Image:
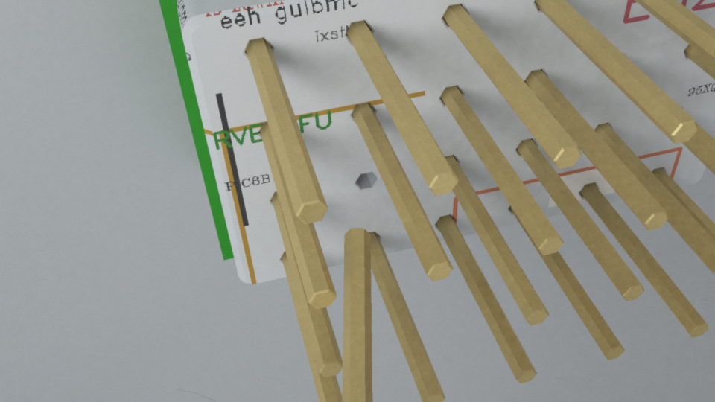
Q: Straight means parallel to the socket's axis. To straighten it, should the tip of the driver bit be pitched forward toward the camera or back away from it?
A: The tip should be pitched back away from the camera.
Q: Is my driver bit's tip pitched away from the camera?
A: No.
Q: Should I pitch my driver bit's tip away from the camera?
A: Yes.
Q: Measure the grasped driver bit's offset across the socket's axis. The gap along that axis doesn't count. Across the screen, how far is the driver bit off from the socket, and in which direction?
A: 6 mm to the left
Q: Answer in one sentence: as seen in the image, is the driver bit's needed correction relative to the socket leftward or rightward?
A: Its needed correction is rightward.
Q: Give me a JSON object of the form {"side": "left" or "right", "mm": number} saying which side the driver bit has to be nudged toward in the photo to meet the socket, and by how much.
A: {"side": "right", "mm": 6}
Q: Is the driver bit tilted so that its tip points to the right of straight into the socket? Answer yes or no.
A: yes
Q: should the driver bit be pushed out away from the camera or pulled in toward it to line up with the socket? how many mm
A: pushed out away from the camera, 19 mm
